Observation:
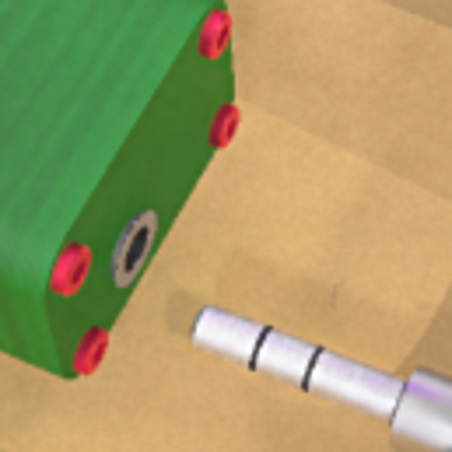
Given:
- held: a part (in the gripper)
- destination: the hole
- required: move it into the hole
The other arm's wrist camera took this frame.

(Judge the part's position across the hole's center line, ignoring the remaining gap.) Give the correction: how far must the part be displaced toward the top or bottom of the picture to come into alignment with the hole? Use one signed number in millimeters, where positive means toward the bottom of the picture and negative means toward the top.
-6 mm

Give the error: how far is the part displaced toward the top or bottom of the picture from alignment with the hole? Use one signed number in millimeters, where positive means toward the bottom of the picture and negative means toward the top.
+6 mm
